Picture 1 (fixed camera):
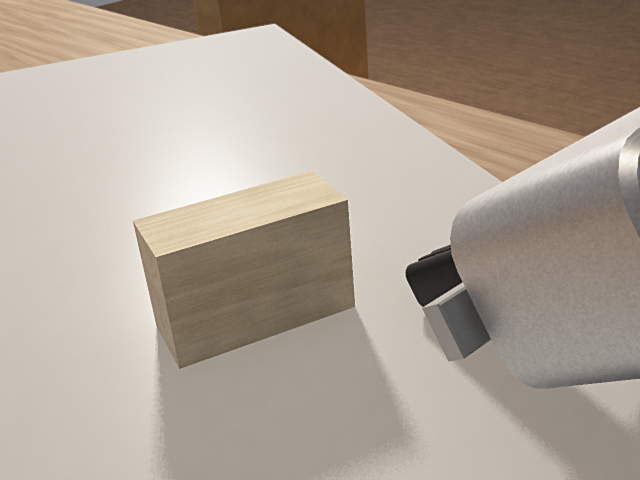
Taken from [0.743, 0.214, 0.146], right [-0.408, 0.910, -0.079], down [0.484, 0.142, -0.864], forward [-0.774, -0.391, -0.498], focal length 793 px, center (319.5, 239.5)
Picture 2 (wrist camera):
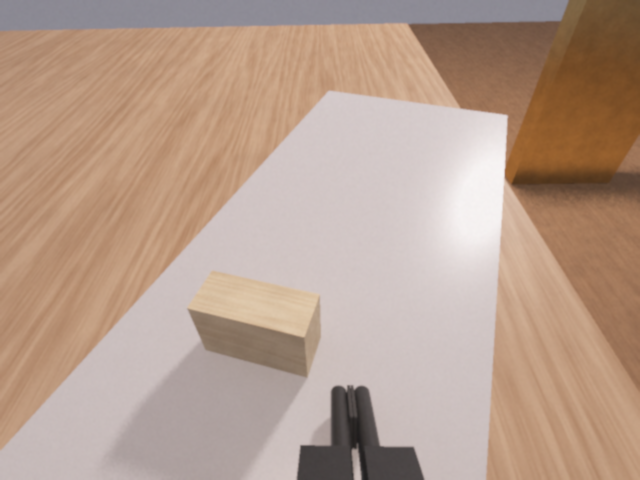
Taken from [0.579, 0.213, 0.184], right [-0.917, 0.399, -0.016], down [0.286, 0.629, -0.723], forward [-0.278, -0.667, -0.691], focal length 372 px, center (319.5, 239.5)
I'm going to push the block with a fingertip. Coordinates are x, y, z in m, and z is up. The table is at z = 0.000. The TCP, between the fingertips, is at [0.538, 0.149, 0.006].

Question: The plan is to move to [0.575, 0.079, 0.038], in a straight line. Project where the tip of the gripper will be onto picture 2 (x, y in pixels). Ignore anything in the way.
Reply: [227, 277]

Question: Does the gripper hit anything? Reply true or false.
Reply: true
